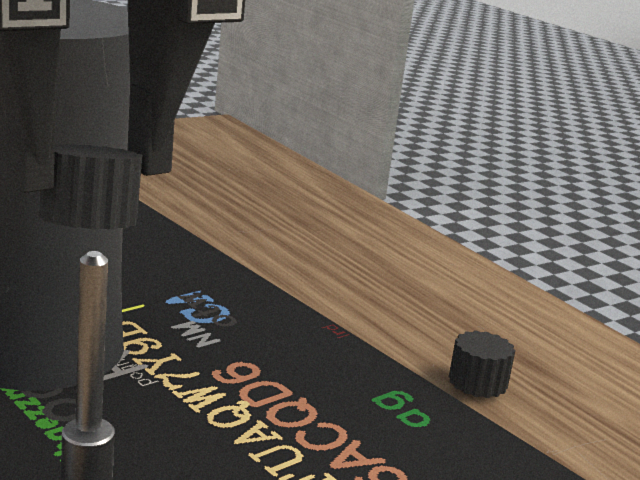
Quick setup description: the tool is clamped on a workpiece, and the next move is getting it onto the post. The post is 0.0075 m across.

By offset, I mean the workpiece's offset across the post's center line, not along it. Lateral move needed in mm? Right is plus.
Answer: 1.8 mm
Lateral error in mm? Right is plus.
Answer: -1.8 mm
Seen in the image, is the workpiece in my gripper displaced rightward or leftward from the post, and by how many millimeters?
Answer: Leftward, 1.8 mm
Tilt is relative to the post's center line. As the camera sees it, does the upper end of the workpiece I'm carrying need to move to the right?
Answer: No
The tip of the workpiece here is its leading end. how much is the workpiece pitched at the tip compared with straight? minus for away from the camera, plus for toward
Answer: +11°
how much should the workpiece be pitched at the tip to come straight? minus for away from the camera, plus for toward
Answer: -11°
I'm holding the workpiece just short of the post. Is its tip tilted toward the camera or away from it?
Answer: Toward the camera.
